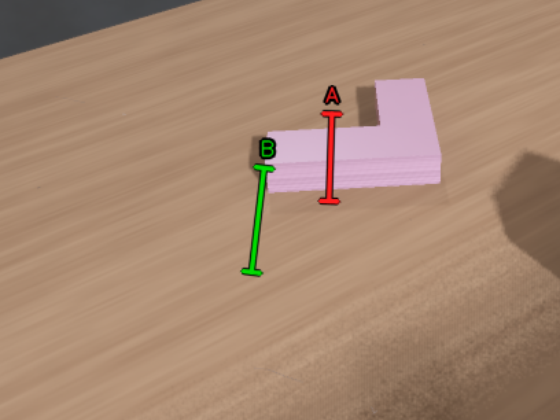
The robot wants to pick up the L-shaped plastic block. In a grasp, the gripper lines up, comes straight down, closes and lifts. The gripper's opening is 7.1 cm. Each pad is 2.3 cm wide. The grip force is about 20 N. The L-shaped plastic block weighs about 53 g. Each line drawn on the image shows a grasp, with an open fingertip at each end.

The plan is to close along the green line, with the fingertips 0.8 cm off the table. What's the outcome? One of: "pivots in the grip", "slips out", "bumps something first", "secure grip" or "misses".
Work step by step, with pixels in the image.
Open fingertips: (264, 167) and (251, 272)
Way in: a finger hits the L-shaped plastic block at (265, 152).
Answer: bumps something first
